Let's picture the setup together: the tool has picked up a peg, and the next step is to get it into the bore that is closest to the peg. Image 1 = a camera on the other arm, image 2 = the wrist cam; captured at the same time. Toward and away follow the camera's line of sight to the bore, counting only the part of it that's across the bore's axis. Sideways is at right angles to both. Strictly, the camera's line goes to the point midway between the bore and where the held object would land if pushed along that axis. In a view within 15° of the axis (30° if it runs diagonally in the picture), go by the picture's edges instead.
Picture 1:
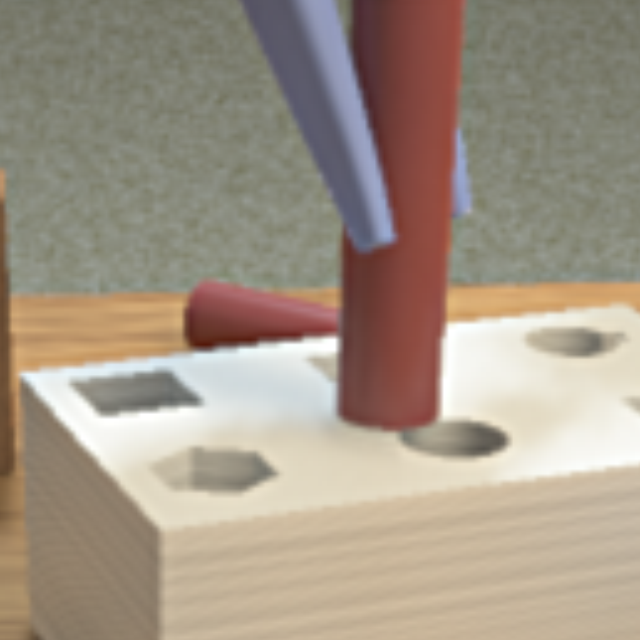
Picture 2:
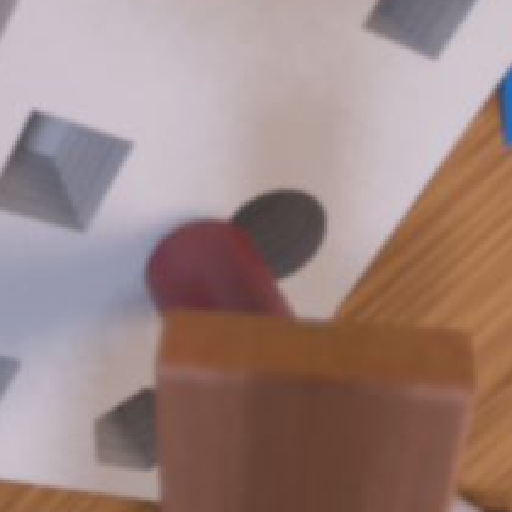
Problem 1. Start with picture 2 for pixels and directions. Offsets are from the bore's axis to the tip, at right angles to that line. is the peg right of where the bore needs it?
no
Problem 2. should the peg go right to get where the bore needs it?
yes
